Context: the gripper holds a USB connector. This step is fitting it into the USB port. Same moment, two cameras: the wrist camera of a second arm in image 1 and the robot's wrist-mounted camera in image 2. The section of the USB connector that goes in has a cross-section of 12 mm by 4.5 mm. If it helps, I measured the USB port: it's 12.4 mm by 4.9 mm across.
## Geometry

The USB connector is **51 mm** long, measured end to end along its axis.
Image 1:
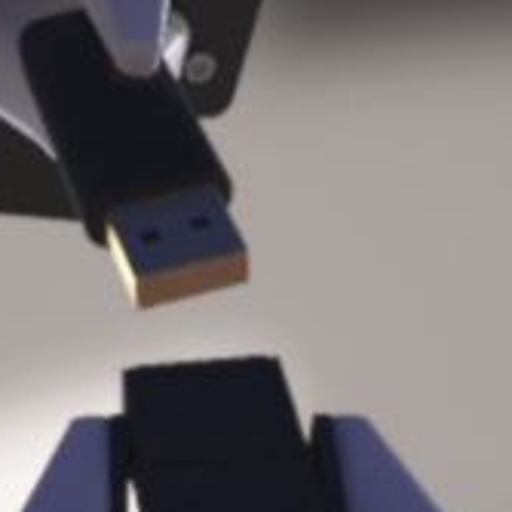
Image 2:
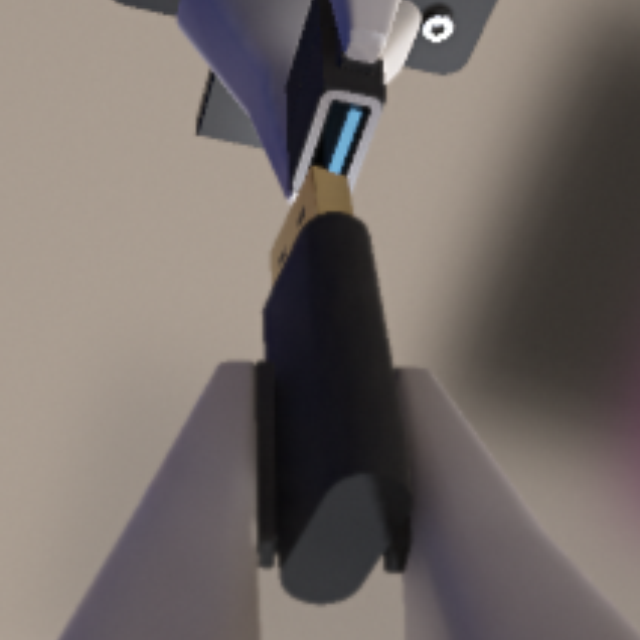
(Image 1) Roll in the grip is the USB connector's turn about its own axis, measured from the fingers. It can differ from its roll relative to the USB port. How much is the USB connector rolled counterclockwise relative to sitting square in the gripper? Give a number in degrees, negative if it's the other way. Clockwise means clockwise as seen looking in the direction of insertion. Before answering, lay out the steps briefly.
Across its tip, its midline runs from [135, 296] to [250, 265]
Square in the fingers, that would run from [136, 280] to [248, 281]
So it's rolled about 19° clockwise
Answer: -19
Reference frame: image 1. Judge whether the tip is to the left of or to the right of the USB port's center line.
Right
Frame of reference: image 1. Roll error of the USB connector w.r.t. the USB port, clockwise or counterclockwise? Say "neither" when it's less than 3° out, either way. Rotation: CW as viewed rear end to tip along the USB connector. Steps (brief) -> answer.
Across its tip, its midline runs from [135, 296] to [250, 265]
Matched to the USB port, that would run from [135, 290] to [250, 272]
So it's rolled about 7° clockwise
Answer: Clockwise
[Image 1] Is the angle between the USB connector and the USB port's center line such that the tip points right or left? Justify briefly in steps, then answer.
Tip at [193, 281]
50 mm back along its center line: [78, 37]
If it were straight, that would be at [125, 33]
The difference has a component of 45.6 px left
At about 7.98 px/mm, that's 45.6 / 7.98 = 5.7 mm
Its rear end leans asin(5.7 / 50) = 7° that way, so its tip points right
Answer: Right
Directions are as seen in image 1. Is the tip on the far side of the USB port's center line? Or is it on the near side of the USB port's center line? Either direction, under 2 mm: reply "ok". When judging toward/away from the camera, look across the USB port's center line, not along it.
Near side
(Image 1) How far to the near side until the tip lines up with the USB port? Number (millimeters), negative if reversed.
-2.9
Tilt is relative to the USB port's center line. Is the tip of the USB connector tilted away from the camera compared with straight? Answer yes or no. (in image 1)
yes
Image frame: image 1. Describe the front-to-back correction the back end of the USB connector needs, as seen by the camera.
Leaning away from the camera
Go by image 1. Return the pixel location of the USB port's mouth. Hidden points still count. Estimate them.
[197, 388]
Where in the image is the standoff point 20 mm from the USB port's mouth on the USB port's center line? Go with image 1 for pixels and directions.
[164, 260]
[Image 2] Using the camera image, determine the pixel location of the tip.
[307, 215]
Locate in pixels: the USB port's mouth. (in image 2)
[336, 147]
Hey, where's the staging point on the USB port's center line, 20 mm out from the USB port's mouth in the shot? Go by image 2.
[344, 257]
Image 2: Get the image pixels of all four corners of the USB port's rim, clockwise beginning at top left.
[331, 98], [373, 107], [340, 194], [301, 186]
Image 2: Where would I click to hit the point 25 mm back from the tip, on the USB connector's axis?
[323, 352]
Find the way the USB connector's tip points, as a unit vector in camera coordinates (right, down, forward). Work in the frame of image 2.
[0.01, -0.67, 0.74]
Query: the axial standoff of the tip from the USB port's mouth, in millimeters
12.0
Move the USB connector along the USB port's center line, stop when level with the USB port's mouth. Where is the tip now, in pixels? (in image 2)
[305, 152]
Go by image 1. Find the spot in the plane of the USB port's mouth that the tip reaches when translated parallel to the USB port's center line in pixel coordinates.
[214, 360]
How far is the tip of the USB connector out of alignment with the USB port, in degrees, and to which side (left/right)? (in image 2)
2 degrees, left
